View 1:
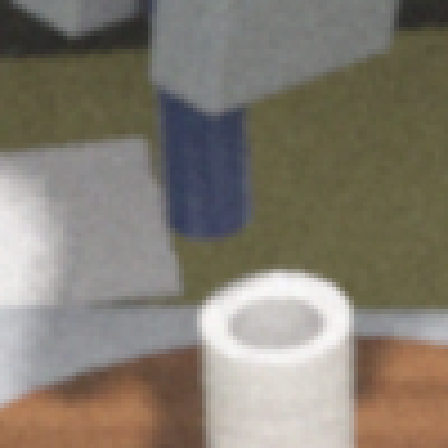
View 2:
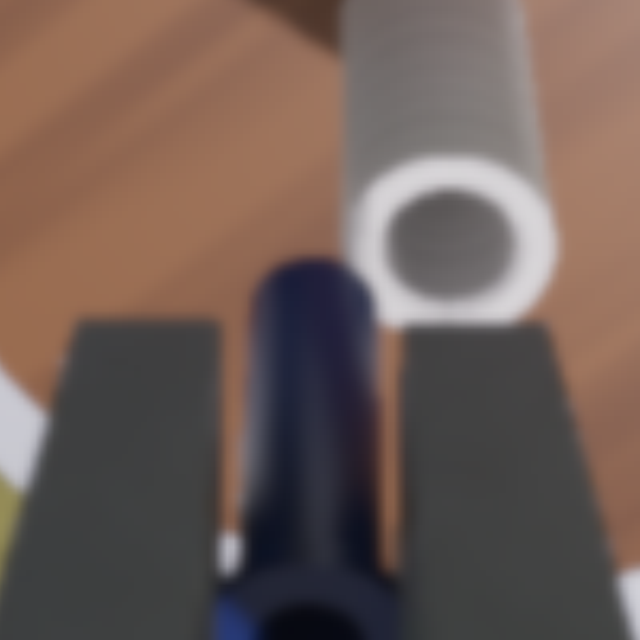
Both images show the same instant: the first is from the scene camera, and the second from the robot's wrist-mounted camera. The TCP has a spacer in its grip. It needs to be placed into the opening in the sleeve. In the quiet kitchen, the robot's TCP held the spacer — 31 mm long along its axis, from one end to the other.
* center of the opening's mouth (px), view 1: (276, 318)
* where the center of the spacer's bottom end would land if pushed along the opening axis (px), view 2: (314, 248)
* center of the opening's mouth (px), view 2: (448, 249)
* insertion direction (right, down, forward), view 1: [-0.04, 0.82, 0.57]
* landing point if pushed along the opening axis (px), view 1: (211, 279)

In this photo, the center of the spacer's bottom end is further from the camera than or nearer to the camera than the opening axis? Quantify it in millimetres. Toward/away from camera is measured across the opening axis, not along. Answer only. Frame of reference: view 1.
further, 6 mm

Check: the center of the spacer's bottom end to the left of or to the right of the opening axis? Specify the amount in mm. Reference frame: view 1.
left, 5 mm
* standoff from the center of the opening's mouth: 7 mm
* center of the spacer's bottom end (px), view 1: (207, 213)
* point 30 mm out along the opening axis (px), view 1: (263, 26)
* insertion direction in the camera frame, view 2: [0.01, -0.33, 0.94]
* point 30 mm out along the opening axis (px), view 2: (470, 553)
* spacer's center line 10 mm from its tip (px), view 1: (202, 117)
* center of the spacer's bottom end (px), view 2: (314, 311)
